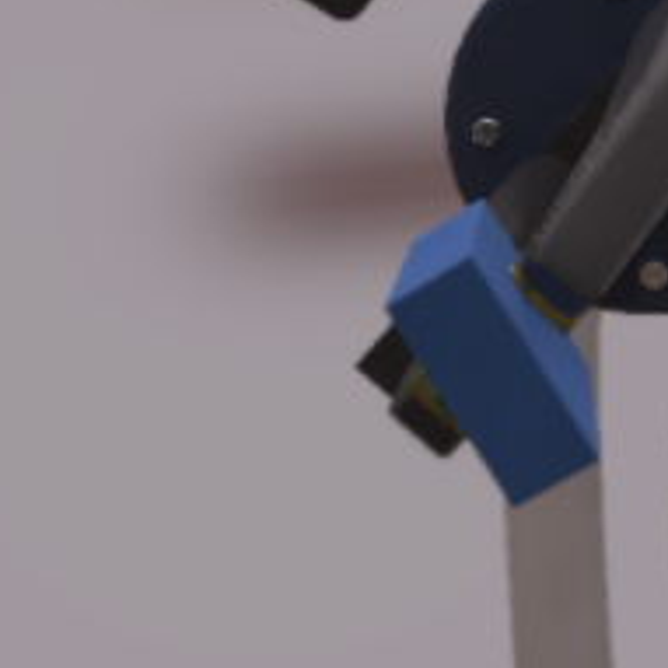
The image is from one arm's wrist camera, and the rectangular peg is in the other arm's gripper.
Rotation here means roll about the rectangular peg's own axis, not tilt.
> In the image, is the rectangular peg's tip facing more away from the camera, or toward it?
toward

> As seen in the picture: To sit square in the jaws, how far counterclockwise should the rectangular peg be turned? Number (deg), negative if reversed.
19

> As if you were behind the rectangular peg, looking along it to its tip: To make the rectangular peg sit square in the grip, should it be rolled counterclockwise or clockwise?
clockwise
